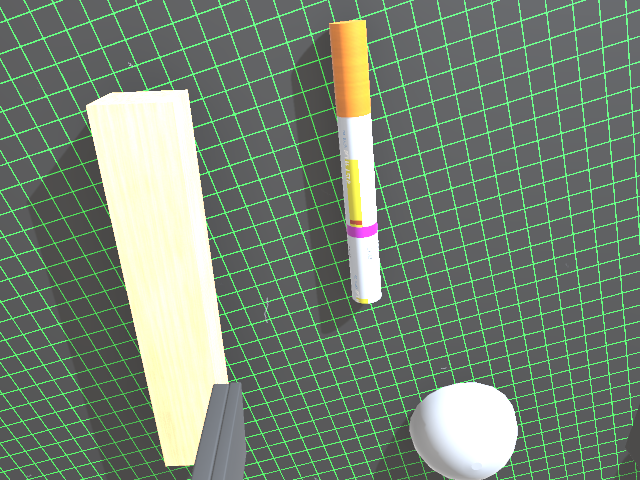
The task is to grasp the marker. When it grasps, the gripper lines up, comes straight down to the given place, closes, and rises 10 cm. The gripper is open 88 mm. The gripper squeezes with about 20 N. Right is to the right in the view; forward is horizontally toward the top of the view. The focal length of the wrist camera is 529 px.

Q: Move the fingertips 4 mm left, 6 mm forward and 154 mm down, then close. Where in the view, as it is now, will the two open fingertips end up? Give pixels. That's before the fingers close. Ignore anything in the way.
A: (270, 176) and (452, 175)

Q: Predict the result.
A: It slips out of the fingers as they lift.
